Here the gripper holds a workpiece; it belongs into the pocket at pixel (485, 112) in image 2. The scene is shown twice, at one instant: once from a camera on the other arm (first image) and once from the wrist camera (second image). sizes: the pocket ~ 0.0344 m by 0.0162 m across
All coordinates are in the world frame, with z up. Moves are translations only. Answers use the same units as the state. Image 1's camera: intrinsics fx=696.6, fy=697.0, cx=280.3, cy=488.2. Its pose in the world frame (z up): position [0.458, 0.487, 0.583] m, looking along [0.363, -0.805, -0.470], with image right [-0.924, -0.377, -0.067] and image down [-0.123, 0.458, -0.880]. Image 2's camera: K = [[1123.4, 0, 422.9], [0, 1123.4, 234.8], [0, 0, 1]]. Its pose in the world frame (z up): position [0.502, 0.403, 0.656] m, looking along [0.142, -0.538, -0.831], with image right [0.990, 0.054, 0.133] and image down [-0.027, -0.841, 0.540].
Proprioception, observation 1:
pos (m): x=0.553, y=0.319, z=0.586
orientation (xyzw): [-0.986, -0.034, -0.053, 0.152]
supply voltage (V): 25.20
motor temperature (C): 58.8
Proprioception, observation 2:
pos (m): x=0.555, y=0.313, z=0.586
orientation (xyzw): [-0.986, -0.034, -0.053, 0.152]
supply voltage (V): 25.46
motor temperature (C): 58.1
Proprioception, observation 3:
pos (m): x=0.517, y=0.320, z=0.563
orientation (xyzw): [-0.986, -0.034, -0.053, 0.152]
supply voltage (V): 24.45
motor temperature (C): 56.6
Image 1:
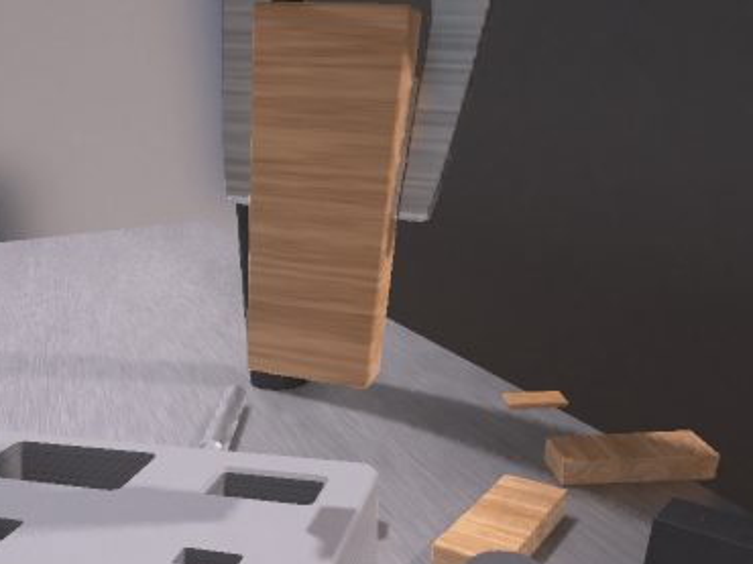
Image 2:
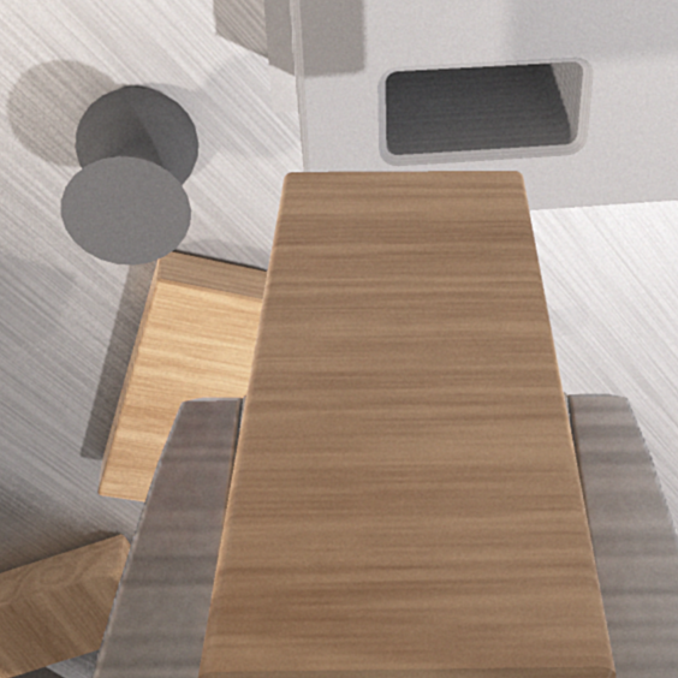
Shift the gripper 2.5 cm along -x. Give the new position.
x=0.492, y=0.320, z=0.563

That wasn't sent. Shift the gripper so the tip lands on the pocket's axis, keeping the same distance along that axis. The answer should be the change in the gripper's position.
x=0.019, y=-0.004, z=0.000

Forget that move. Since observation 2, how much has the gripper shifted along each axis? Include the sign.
x=-0.038, y=0.007, z=-0.023

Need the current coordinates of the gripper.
x=0.517, y=0.320, z=0.563
